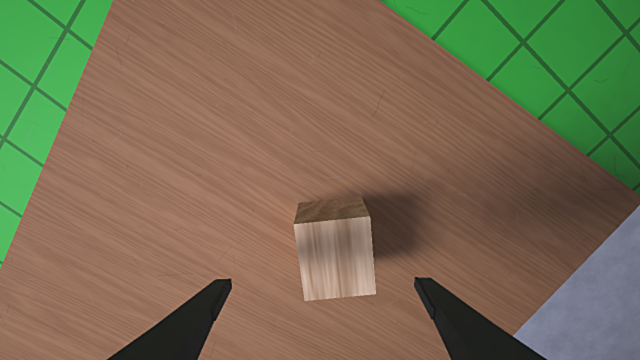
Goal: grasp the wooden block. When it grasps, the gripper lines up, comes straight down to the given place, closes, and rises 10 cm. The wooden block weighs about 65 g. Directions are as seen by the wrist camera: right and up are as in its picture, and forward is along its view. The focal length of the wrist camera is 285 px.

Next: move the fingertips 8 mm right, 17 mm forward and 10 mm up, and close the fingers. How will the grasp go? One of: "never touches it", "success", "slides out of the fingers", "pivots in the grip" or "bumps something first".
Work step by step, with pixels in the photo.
Open fingertips: (252, 257) and (417, 255)
Their height above the table: 44 mm
Way in: clear.
Between the pads: nothing. They close 3 mm short of it.
Answer: never touches it

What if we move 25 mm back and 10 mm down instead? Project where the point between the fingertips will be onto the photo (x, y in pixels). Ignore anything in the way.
(323, 321)

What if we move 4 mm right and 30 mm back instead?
(331, 305)

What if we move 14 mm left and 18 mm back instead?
(295, 294)

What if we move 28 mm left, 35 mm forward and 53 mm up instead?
(281, 187)

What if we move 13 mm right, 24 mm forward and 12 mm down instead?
(342, 287)

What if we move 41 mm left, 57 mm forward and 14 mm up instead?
(268, 237)

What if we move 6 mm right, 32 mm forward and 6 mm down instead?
(331, 273)
